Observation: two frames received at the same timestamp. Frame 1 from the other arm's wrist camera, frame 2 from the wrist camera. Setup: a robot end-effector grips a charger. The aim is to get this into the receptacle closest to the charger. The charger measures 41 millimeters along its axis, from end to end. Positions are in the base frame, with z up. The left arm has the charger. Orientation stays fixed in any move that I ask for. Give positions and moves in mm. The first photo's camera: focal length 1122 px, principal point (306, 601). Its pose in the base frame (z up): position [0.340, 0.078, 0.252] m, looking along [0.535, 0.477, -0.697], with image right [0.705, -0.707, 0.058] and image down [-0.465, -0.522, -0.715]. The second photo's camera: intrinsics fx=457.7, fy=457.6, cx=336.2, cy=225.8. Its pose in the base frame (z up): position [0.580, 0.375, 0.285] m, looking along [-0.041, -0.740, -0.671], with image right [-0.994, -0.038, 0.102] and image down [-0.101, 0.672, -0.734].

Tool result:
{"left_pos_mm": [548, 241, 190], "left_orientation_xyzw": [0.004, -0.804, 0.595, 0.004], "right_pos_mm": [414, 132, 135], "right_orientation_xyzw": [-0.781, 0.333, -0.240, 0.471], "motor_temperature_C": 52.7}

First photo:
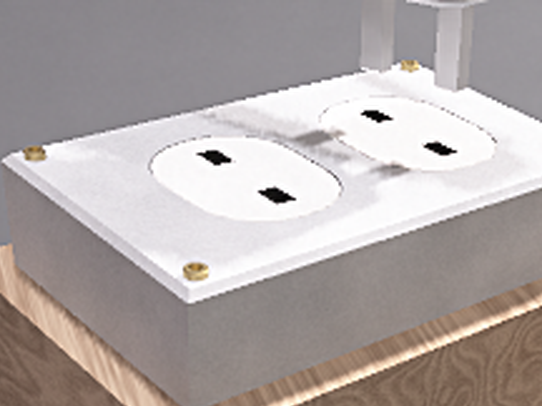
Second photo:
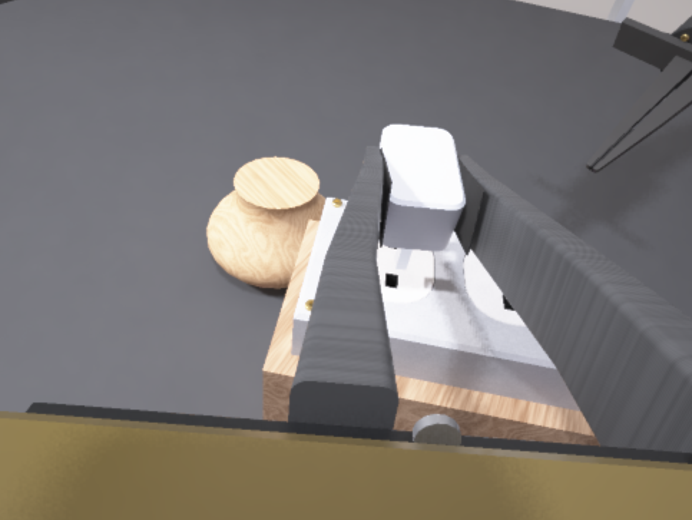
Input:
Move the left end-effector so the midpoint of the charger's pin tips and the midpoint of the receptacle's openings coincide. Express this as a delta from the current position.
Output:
[0, 0, -12]
